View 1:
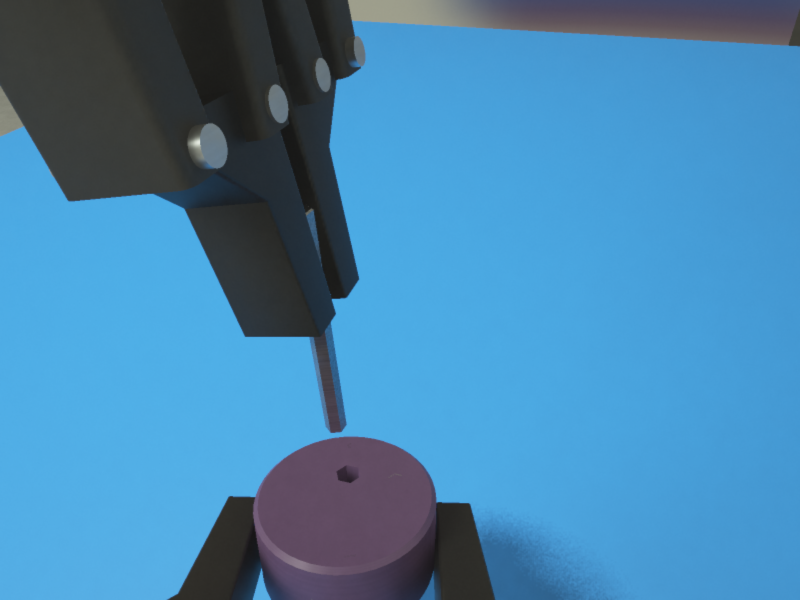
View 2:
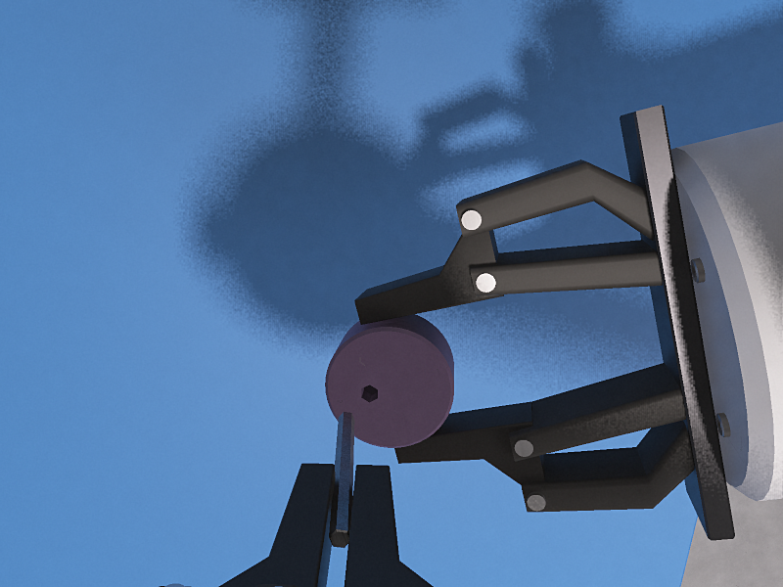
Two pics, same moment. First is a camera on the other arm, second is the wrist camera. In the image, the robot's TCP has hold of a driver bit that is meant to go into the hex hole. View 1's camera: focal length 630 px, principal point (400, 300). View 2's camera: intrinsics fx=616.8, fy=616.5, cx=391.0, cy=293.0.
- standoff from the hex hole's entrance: 6.6 mm
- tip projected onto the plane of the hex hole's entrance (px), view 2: (351, 406)
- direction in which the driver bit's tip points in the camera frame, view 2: [-0.05, -0.25, 0.97]
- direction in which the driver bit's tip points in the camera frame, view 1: [0.06, 0.80, 0.59]
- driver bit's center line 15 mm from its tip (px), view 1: (326, 367)
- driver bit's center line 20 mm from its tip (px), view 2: (344, 460)

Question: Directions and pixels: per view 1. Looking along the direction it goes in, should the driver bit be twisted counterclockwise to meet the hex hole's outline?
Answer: No.

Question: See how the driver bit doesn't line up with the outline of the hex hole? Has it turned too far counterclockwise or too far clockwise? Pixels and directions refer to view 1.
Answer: counterclockwise
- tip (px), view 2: (346, 418)

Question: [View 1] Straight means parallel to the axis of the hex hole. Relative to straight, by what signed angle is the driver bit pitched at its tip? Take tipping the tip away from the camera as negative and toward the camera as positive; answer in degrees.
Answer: -7°

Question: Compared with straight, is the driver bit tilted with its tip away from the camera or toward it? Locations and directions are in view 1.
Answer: It's tilted with its tip away from the camera.
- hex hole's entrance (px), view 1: (348, 473)

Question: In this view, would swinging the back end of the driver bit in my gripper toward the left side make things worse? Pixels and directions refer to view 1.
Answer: Yes
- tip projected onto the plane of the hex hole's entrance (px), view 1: (338, 453)
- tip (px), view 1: (336, 426)

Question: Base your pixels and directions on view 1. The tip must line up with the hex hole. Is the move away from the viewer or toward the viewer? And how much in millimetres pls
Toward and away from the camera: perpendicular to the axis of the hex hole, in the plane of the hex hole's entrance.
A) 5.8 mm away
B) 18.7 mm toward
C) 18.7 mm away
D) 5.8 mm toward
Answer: D

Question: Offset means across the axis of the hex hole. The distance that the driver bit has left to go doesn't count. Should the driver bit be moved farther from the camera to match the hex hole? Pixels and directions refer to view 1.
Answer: No
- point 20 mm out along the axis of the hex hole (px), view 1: (343, 386)
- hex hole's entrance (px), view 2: (369, 393)
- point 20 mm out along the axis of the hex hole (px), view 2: (357, 429)

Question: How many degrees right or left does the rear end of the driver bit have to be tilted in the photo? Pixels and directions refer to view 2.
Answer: 8° left.

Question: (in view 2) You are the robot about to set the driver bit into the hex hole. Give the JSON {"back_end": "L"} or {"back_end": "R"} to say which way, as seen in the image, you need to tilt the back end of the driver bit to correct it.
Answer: {"back_end": "L"}
